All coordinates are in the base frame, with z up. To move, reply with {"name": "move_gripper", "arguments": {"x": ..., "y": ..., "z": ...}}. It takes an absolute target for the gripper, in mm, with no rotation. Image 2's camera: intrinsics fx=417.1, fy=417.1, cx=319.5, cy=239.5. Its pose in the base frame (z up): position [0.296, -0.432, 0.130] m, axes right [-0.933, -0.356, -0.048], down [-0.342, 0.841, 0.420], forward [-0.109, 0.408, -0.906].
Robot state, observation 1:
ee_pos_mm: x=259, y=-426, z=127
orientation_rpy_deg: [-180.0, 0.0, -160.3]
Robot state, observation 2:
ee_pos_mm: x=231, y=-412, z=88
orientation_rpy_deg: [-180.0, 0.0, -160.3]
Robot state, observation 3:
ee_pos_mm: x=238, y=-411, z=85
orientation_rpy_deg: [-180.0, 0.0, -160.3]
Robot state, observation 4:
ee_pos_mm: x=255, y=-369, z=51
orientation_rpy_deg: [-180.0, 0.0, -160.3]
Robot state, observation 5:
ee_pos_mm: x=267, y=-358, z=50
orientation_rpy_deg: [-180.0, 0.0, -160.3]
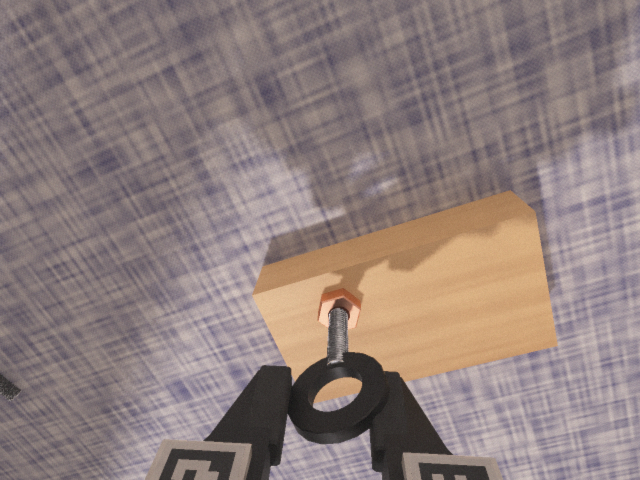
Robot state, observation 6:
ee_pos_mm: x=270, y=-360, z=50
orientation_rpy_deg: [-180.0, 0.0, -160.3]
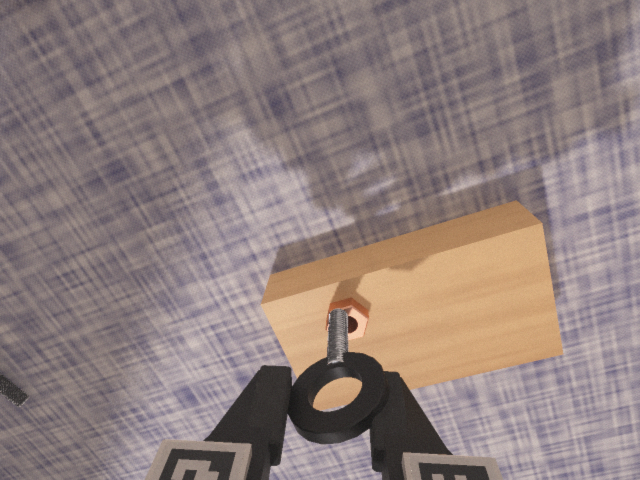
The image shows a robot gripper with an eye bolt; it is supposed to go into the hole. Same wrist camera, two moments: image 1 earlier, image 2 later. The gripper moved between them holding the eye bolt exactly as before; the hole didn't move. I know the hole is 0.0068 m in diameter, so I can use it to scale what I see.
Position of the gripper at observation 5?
x=267, y=-358, z=50

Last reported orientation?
[-180.0, 0.0, -160.3]
